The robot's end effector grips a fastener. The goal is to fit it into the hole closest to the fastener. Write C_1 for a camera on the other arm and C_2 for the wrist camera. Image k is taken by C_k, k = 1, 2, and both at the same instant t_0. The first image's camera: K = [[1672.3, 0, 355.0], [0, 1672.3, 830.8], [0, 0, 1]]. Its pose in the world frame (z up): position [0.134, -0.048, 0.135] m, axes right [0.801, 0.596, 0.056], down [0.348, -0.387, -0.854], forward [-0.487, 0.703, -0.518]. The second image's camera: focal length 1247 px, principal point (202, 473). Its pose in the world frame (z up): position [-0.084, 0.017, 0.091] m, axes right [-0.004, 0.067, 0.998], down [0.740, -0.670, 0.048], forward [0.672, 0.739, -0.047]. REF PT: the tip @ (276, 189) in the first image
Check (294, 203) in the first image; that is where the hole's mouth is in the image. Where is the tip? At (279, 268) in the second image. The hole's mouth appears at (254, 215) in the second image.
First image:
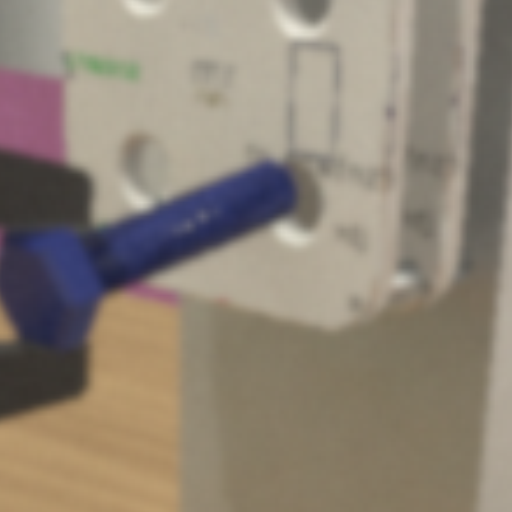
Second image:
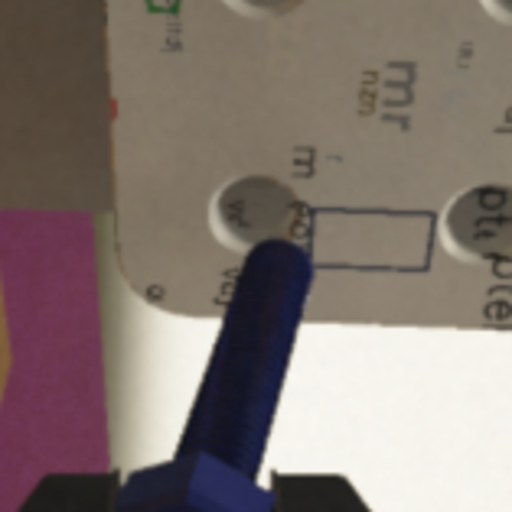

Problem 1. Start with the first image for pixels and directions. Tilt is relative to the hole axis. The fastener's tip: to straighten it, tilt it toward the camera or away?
Away, by 2.9°.
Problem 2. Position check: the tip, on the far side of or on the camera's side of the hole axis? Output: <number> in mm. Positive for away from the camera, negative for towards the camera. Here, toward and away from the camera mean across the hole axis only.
-3
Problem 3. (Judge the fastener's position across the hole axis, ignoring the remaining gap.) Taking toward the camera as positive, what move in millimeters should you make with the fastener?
-3 mm
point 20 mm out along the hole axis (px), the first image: (196, 222)
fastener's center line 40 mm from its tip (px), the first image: (58, 281)
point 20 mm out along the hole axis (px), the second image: (247, 318)
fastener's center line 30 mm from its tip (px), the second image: (223, 441)
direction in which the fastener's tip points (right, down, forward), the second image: [0.21, -0.65, 0.73]
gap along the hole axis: 7 mm
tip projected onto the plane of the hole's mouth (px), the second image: (280, 234)
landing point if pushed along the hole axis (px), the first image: (308, 183)
